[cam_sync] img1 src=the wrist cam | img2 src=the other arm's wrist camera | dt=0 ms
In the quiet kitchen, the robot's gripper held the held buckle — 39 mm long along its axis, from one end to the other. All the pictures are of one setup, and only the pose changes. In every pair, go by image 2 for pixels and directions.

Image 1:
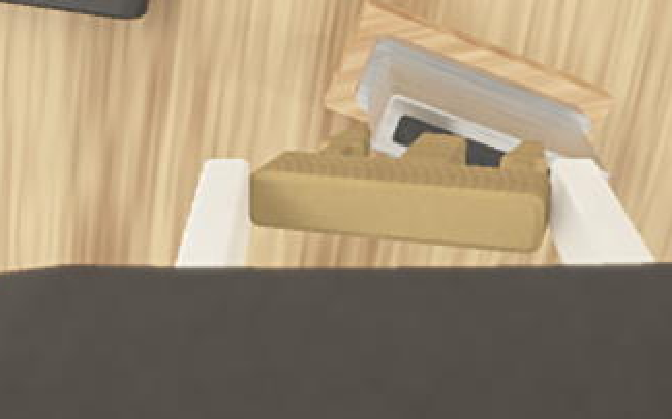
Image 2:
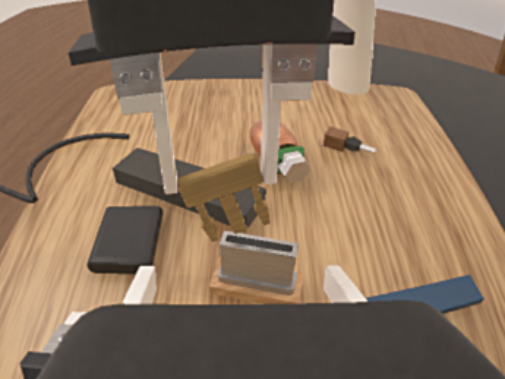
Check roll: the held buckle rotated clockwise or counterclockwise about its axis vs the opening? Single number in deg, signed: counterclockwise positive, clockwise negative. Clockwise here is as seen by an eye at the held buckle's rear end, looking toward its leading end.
21
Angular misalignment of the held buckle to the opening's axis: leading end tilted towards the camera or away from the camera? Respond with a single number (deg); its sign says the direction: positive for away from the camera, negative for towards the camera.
-5
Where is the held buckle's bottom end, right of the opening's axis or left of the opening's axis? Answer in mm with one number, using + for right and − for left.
-9.8
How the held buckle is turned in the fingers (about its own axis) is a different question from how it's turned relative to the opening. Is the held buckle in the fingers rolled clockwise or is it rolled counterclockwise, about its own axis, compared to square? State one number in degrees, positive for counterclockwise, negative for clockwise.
-1
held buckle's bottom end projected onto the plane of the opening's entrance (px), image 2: [240, 238]
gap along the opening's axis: 6.1 mm

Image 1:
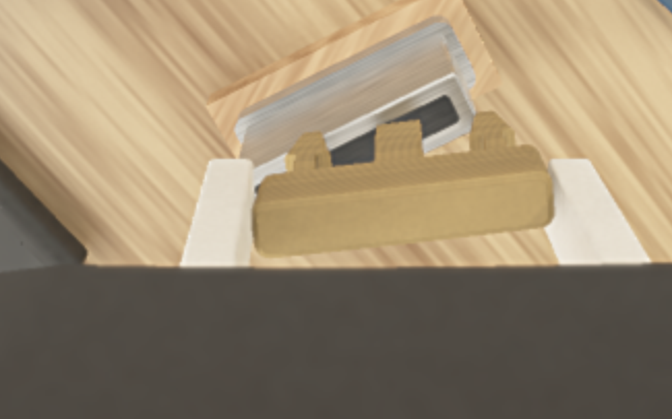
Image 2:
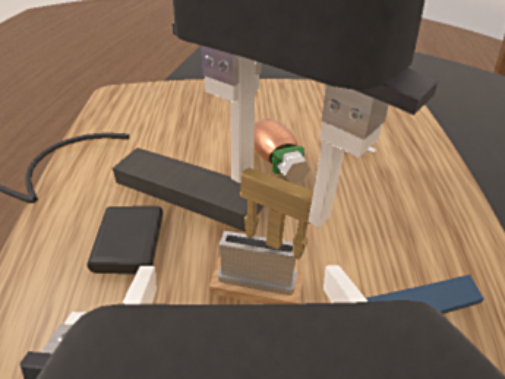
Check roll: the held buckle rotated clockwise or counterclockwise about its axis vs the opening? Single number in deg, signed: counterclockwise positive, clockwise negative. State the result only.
-20
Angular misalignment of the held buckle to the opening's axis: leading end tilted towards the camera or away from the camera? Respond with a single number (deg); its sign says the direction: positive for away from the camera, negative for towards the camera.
-5
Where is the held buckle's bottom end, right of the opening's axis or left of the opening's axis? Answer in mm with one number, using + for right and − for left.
7.8
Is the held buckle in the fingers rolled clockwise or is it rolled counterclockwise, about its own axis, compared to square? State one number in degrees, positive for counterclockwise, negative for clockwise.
8
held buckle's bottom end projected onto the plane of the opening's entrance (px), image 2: [273, 246]
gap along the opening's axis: 0.8 mm

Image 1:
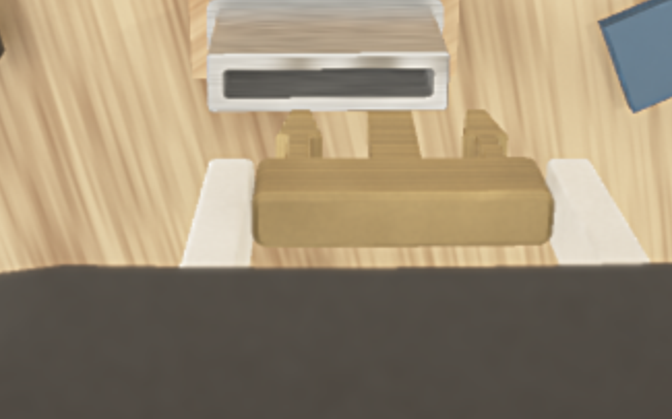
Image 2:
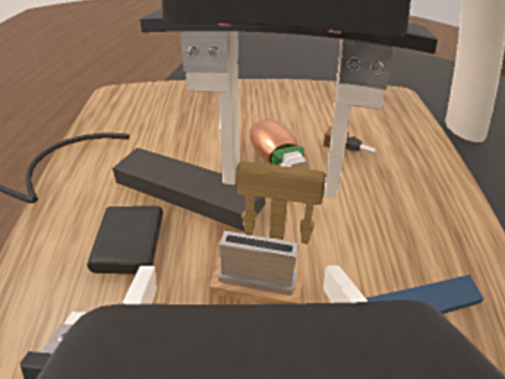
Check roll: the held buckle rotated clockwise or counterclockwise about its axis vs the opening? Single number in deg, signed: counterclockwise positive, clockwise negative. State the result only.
0
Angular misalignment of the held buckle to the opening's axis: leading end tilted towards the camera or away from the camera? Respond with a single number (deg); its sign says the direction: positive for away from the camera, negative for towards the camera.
-5
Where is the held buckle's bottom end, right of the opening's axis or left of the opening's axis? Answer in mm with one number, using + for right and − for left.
8.9
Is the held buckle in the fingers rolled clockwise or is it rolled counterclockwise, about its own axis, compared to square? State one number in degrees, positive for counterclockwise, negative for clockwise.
0
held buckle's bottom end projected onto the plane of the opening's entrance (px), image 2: [275, 250]
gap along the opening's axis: 10.6 mm

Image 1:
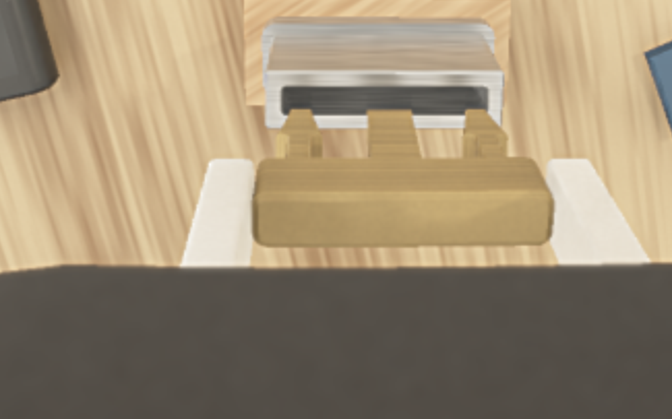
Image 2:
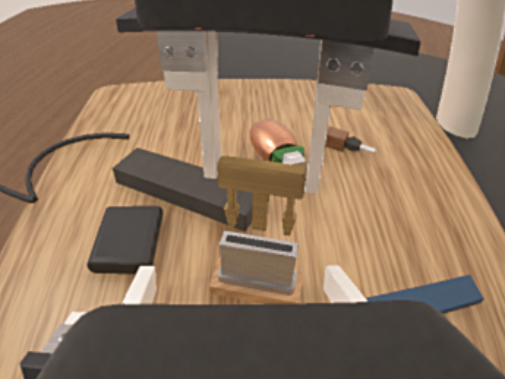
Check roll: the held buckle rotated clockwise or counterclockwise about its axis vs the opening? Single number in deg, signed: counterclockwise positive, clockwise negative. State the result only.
0
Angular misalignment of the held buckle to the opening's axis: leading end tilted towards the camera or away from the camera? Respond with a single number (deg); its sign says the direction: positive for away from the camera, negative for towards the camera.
0
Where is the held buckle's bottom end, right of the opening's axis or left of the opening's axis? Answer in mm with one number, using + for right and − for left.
0.0
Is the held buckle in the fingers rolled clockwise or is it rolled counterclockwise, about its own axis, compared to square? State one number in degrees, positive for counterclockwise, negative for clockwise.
0
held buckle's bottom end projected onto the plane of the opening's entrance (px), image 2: [259, 243]
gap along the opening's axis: 11.8 mm
